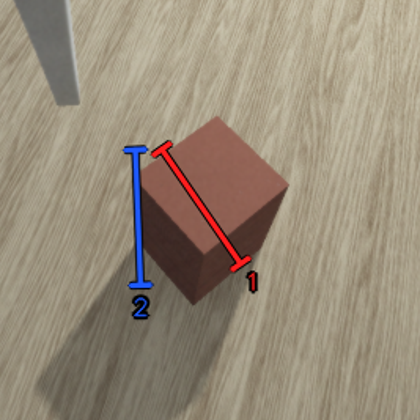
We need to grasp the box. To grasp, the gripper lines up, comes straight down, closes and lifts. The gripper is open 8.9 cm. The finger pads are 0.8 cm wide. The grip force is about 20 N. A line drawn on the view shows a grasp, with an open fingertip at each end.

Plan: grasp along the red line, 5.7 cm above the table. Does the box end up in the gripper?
Yes
